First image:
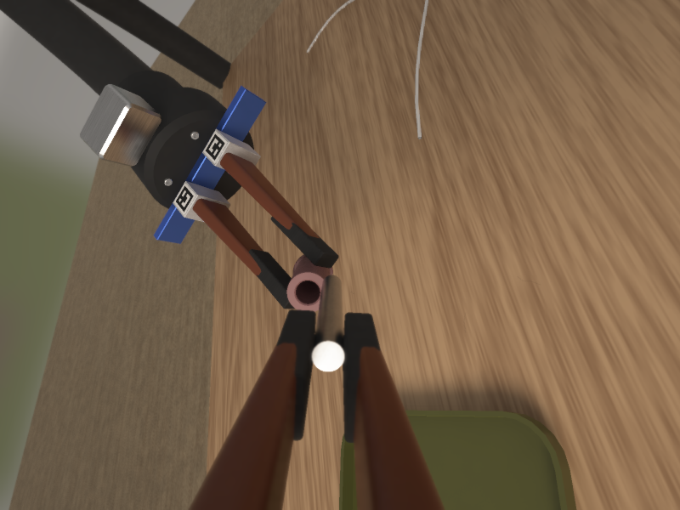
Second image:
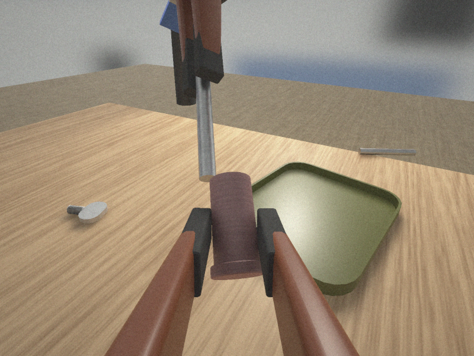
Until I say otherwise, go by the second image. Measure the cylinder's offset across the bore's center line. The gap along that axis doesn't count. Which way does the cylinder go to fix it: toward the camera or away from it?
Toward the camera, 6 mm.

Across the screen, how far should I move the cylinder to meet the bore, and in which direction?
11 mm to the right

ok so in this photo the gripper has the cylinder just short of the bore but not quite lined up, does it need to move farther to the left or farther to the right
farther to the right
